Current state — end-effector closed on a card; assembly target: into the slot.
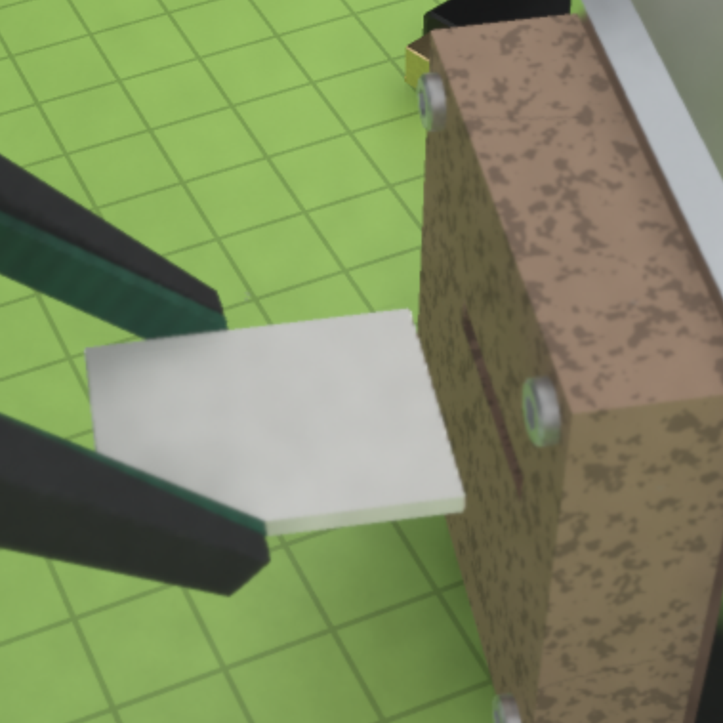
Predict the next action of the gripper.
Move the card 20.9 mm away from the camera. Then guide it straight in.
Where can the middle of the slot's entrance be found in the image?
(490, 396)
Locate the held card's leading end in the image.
(436, 405)
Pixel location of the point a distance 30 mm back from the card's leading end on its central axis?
(116, 444)
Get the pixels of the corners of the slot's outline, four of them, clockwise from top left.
(463, 298), (523, 477), (520, 502), (462, 323)
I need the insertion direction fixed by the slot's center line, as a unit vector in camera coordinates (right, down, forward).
[0.99, -0.12, 0.04]
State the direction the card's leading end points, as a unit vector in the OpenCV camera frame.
[0.99, -0.12, 0.04]
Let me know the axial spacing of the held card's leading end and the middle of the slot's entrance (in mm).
9.5 mm
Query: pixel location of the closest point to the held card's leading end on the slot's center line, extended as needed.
(400, 407)
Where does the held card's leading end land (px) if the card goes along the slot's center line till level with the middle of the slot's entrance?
(536, 392)
